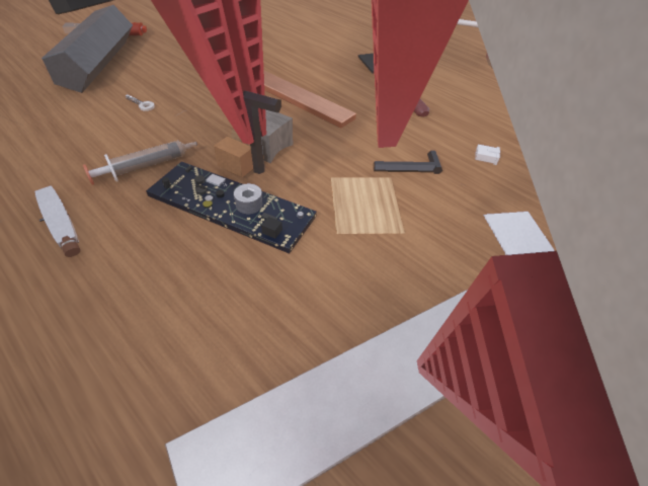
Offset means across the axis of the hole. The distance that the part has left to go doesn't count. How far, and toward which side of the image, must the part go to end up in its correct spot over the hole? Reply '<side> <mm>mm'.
left 8.9mm
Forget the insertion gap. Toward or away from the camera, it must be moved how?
Toward the camera
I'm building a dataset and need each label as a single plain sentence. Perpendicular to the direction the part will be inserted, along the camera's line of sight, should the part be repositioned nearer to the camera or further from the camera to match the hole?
It should be repositioned nearer to the camera.
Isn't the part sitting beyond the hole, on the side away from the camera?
Yes
